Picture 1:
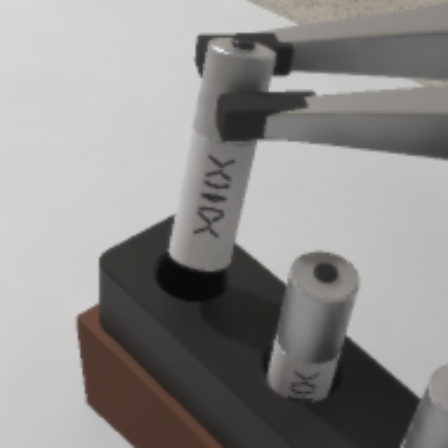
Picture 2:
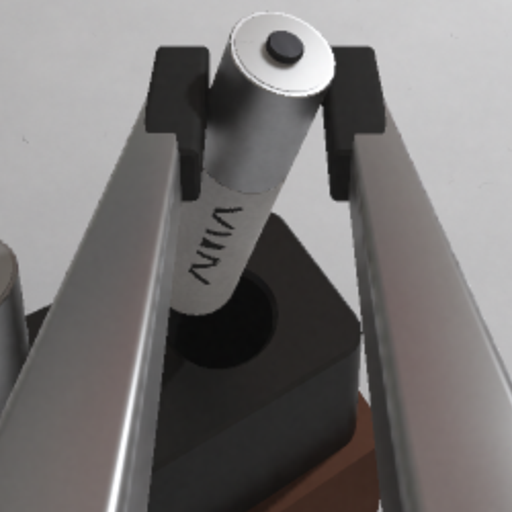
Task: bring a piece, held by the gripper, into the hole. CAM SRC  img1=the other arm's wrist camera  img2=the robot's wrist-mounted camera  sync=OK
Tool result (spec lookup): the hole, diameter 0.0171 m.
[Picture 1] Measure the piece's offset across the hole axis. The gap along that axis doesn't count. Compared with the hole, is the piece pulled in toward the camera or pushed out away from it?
Pulled in

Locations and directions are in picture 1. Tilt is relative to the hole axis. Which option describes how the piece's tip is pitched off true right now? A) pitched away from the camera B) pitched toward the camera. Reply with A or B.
B

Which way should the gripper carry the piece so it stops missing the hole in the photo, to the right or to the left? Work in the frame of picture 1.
It should carry it to the left.

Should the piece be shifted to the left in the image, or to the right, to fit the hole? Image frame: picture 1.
It should be shifted to the left.

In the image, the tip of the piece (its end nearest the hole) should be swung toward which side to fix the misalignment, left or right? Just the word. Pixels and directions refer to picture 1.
right

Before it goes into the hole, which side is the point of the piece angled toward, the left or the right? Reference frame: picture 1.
It's angled toward the left.

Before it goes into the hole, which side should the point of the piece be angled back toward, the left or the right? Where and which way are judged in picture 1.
It should be angled back toward the right.
